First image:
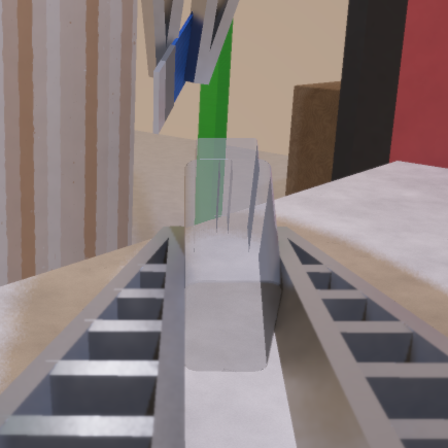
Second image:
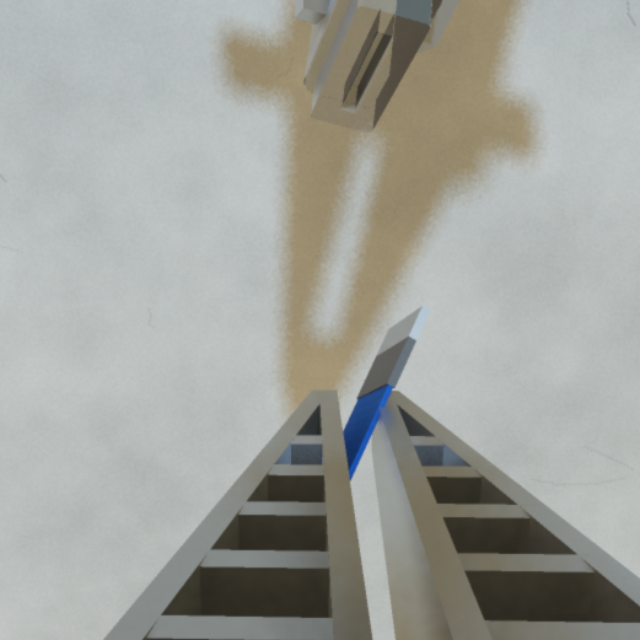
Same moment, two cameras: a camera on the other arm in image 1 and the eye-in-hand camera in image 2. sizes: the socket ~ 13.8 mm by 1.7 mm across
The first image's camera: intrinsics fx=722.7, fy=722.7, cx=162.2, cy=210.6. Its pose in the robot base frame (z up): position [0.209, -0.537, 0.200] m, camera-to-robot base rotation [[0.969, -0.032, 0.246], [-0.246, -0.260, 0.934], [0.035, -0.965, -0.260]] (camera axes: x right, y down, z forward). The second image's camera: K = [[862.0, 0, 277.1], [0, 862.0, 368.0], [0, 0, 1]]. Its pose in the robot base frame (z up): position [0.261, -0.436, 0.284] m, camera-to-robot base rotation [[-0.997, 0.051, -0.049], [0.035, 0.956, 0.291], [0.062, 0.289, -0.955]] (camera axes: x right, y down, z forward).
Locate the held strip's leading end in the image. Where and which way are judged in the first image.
[155, 103]

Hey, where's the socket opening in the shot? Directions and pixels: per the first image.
[223, 186]

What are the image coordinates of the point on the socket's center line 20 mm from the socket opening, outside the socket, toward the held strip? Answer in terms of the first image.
[219, 92]

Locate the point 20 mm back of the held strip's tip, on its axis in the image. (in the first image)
[186, 51]

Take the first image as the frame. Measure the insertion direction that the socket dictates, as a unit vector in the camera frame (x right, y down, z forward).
[-0.02, 0.79, -0.61]

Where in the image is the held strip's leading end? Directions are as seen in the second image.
[408, 319]

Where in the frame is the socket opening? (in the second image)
[365, 75]

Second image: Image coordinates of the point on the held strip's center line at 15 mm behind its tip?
[357, 431]

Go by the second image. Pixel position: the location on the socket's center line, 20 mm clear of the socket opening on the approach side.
[348, 219]

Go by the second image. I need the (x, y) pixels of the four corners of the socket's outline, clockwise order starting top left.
[378, 34], [392, 38], [354, 111], [341, 108]

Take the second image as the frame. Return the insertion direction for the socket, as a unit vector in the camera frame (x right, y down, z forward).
[0.13, -0.92, 0.36]

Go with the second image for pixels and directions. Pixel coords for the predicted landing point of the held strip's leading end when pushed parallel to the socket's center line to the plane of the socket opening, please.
[423, 138]

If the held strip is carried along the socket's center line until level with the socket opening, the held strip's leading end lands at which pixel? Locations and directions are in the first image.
[151, 220]

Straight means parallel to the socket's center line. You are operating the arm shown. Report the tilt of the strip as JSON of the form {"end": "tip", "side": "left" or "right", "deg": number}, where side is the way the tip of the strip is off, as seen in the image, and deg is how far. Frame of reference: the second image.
{"end": "tip", "side": "right", "deg": 19}

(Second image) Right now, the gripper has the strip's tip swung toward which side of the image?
Right

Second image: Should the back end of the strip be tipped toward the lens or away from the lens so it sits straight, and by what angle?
Toward the lens, 6°

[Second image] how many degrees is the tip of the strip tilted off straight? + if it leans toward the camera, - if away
+6°

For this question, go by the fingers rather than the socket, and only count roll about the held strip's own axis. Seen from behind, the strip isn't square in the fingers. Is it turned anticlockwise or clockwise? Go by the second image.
clockwise

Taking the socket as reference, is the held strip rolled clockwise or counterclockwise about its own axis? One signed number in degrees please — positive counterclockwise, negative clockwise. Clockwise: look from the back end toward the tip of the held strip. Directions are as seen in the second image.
0

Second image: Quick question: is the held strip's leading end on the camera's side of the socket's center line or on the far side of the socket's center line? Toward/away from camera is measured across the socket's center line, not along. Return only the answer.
Far side

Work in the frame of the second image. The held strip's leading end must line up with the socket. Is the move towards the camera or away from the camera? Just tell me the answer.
Towards

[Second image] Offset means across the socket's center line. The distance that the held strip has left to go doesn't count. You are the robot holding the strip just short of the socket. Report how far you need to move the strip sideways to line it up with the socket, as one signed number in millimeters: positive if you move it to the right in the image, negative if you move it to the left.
-8 mm

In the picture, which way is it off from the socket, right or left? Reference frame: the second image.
right

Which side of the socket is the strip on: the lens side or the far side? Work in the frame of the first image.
the far side

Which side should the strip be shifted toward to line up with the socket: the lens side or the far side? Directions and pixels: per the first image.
the lens side

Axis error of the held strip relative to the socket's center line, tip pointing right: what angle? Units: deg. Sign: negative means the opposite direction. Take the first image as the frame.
-16
